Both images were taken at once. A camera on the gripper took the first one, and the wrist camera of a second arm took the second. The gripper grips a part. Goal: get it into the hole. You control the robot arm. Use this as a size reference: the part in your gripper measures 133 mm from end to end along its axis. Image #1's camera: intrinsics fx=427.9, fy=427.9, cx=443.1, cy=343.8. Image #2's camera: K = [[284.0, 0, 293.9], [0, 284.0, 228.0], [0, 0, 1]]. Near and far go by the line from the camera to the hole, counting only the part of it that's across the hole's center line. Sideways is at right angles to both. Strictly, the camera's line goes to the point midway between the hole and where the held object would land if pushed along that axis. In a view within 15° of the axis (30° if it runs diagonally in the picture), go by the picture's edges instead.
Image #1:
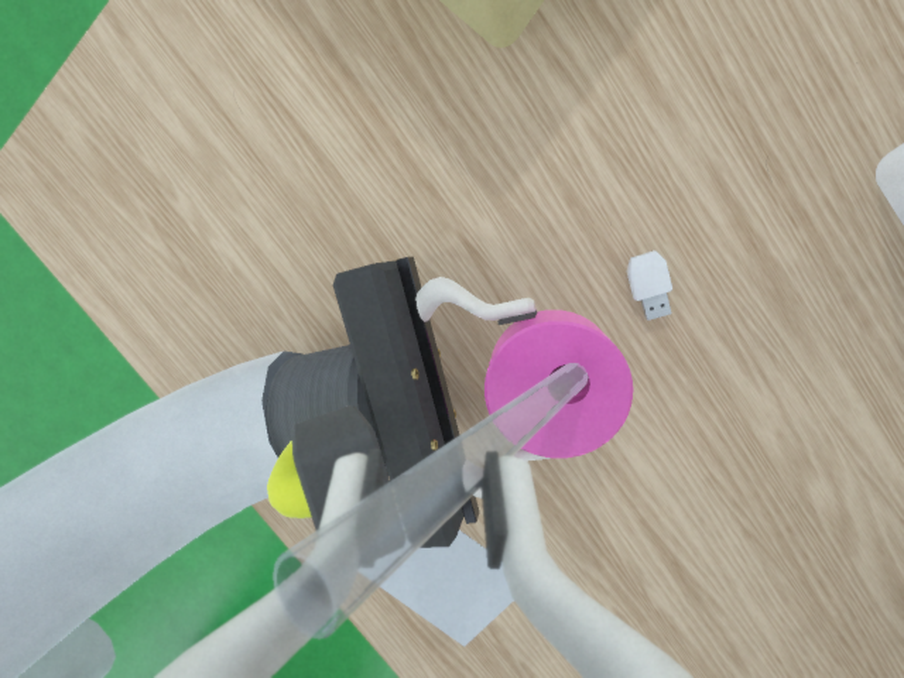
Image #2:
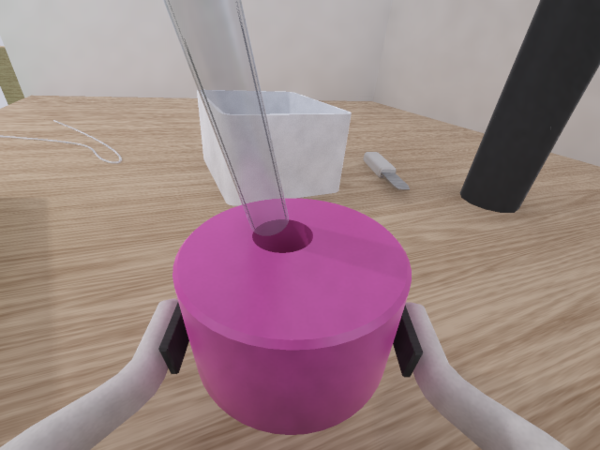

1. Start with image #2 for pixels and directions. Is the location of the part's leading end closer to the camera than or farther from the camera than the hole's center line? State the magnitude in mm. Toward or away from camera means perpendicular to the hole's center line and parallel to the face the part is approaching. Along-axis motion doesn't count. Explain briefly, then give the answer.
Image #2: tip at (269,220), hole at (282,234)
Image #1: tip at (573,376), hole at (568,384)
Let g be the gap along the axis, d the offset away from image #2's camera, and s the offset to the right in image #2
s ≈ -3.5 mm
In image #2 it looks 3.9 mm out along the axis: 0.84 g + 0.55 d + 0.02 s = 3.9
In image #1 it looks 2.8 mm across the axis (right is positive): 1.0 d - 0.03 s = 2.8
Solving: g = 3.0 mm, d = 2.7 mm
=> 2.7 mm farther

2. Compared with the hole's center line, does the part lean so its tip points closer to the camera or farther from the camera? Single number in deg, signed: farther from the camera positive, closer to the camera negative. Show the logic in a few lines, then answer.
If it were straight, the part would be seen about 60° from end-on
It's seen about 43° from end-on
Its back end leans 60 - 43 = 17° closer to the camera, so its tip points farther from the camera
=> 17

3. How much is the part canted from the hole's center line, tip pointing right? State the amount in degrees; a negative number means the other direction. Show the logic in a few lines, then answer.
Tip at (269,220)
30 mm back along its center line: (238,117)
If it were straight, that would be at (265,100)
The difference has a component of 24.7 px left
At about 4.97 px/mm, that's 24.7 / 4.97 = 5.0 mm
Its back end leans asin(5.0 / 30) = 10° that way, so its tip points right
=> 10

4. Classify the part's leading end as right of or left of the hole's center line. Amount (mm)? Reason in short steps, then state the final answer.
Tip at (269,220), hole at (282,234)
Gap along the axis ≈ 2.9 mm
Pushed straight in, it lands at (269,229)
Its miss has a component of 12.9 px left
Scale that way ≈ 3.68 px/mm
Offset = 12.9 / 3.68 = 3.5 mm
=> 3.5 mm left
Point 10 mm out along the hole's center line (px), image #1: (571,392)
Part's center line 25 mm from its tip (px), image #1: (555,390)
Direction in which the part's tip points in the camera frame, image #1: [0.50, -0.13, 0.86]
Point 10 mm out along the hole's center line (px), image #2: (282,201)
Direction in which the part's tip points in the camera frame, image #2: [0.13, 0.64, 0.76]
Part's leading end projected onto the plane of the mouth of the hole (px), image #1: (572,374)

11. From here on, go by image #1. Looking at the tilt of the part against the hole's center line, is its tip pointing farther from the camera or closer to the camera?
Farther

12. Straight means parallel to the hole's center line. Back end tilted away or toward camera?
toward
